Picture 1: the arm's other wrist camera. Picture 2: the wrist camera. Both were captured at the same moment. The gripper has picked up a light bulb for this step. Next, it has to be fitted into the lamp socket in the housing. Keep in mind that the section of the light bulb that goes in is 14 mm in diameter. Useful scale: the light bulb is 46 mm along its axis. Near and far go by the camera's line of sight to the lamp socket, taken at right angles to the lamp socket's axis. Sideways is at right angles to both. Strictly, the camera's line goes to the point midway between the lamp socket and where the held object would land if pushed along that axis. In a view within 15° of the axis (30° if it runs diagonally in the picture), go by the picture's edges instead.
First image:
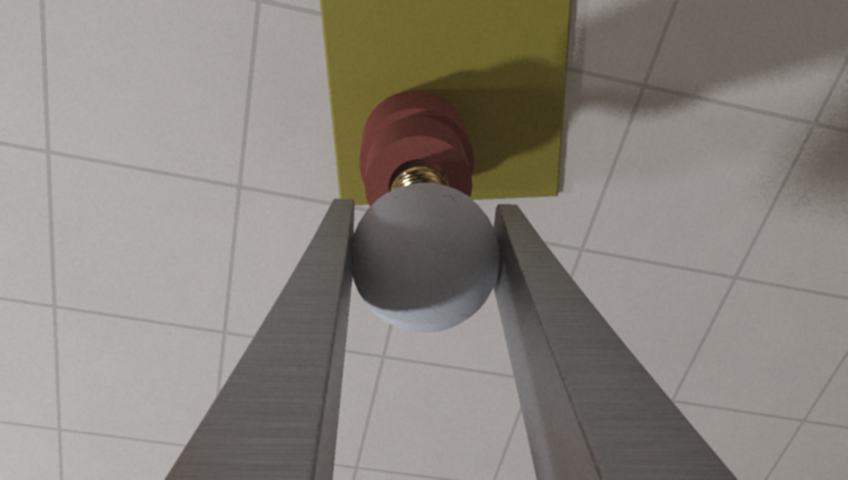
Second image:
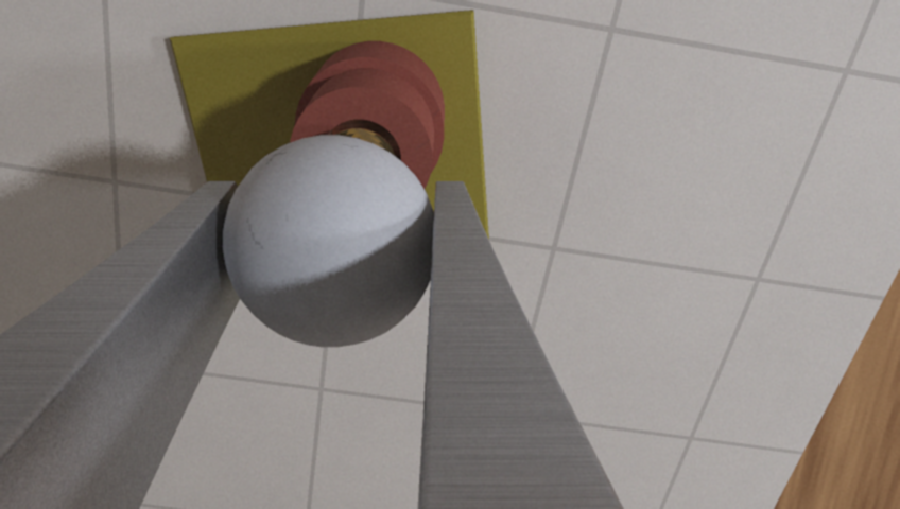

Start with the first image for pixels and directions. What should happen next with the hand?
It's lined up and straight, so slide it straight in.
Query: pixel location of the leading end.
(419, 192)
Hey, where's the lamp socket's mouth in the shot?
(418, 187)
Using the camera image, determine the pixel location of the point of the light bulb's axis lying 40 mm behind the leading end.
(426, 280)
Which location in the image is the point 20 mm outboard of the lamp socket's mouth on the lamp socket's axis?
(421, 224)
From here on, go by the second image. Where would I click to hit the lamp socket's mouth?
(361, 158)
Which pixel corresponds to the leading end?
(359, 163)
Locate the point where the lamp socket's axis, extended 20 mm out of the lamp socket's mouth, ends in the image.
(346, 201)
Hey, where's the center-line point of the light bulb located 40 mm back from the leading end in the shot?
(323, 271)
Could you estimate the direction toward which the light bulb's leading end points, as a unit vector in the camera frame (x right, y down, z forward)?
[0.00, -0.46, 0.89]
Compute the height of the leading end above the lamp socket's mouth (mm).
3.0 mm
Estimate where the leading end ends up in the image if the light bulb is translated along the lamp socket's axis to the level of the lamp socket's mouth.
(360, 158)
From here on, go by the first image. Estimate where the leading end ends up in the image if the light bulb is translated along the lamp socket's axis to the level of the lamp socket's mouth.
(419, 187)
